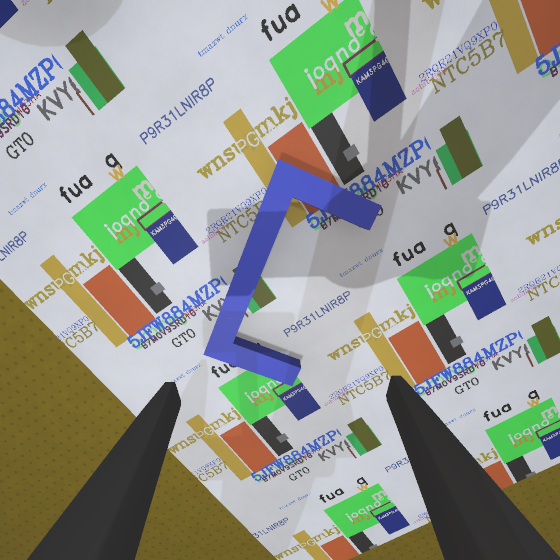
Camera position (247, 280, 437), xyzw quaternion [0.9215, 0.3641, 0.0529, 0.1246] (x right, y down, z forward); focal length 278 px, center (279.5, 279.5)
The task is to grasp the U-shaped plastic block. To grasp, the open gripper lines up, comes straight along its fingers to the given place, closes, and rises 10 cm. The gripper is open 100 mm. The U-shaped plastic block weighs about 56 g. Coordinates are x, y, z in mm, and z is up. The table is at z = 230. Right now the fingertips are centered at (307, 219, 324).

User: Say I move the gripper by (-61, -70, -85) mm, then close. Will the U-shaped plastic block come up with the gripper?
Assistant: No

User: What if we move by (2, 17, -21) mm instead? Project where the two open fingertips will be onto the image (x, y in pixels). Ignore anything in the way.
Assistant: (214, 348) and (399, 343)

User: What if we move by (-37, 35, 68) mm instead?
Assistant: (13, 393) and (534, 379)
